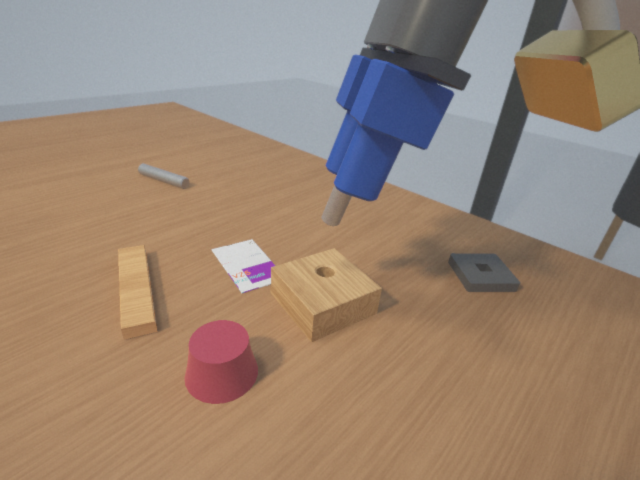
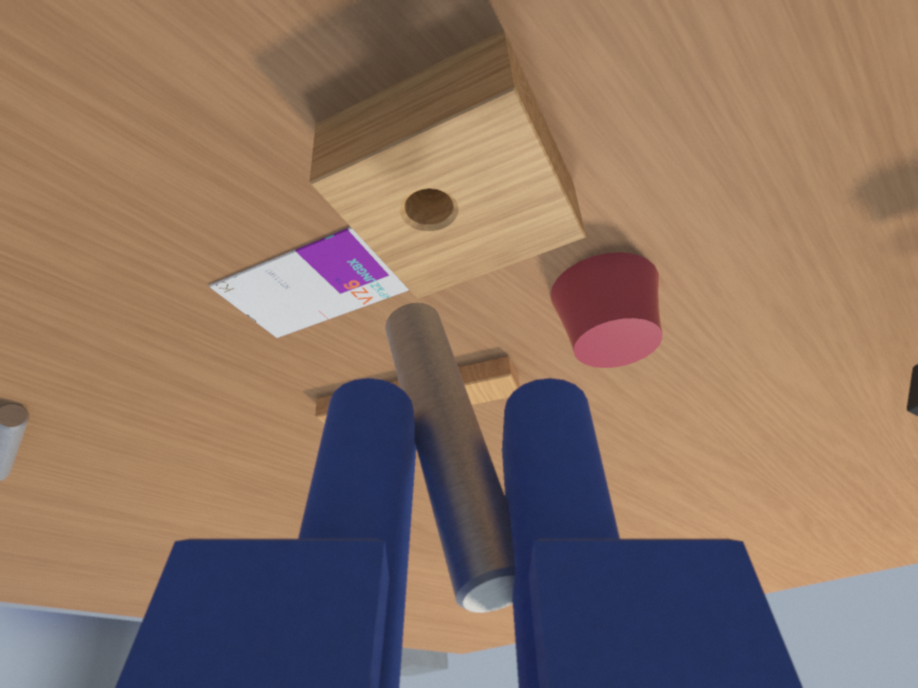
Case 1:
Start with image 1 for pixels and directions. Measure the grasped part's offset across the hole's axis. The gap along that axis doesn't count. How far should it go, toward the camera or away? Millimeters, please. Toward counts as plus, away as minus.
+4.7 mm

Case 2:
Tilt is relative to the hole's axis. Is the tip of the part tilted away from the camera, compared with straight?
Yes

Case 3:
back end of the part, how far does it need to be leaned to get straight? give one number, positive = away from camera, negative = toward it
+8.7°

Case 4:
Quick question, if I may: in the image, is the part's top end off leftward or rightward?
It is off 14.5° rightward.

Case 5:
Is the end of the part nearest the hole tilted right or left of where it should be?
left

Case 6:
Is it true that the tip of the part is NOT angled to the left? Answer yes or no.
no
